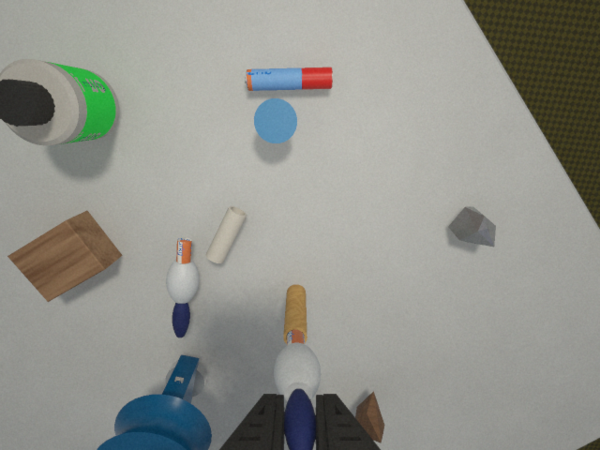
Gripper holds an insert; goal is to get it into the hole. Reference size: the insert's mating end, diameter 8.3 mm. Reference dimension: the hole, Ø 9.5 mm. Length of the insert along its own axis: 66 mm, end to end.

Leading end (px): [295, 337]
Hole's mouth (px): [295, 337]
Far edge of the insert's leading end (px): [295, 344]
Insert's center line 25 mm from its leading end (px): [297, 369]
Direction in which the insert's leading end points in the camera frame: [-0.04, -0.23, 0.97]
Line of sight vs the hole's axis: 35.4 degrees
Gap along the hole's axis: 11.6 mm
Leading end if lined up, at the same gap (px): [295, 351]
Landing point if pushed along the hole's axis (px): [295, 323]

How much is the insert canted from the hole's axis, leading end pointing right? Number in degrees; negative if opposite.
-2.3

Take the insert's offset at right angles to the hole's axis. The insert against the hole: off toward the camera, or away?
toward the camera

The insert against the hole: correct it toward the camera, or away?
away

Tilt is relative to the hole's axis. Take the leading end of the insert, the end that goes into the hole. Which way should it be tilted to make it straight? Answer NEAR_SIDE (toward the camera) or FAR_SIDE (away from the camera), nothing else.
NEAR_SIDE

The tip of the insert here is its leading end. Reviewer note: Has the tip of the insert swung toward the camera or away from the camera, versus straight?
The tip has swung 4.2° away from the camera.
